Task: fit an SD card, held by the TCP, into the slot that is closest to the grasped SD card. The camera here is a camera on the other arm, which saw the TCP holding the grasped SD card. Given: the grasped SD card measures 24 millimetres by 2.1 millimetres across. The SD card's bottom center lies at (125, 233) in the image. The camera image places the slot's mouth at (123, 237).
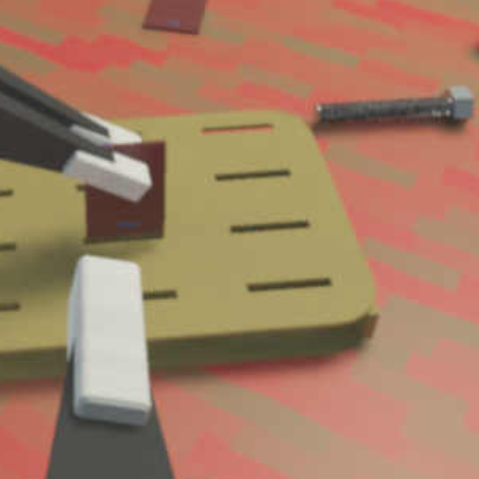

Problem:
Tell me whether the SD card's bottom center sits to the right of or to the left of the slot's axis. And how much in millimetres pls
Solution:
0.5 mm right
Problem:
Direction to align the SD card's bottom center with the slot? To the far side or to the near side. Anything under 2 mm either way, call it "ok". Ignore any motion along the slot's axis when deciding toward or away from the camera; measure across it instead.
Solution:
far side
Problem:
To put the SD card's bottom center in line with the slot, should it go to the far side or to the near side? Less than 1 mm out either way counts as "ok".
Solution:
far side
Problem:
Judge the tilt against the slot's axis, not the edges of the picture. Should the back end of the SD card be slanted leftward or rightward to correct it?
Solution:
It should be slanted rightward.
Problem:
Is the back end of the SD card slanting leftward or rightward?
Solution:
It slants leftward.
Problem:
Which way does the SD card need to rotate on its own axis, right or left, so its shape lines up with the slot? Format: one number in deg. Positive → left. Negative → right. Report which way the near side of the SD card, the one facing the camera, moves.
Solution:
1
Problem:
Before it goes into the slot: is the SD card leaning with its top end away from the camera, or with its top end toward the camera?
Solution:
away
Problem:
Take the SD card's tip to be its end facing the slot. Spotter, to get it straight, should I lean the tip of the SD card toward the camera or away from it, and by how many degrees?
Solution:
Away from the camera, 9°
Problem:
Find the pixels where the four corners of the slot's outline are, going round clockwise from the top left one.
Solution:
(82, 237), (163, 230), (165, 238), (83, 244)
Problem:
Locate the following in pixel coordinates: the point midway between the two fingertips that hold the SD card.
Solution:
(138, 168)
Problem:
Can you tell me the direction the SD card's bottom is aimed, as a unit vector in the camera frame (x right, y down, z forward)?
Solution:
[0.04, 0.84, 0.54]
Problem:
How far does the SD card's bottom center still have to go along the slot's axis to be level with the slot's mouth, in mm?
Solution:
4.6 mm
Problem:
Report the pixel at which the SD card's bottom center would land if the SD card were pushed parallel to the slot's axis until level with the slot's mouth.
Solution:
(125, 244)
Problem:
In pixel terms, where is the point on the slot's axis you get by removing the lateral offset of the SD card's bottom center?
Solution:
(124, 227)
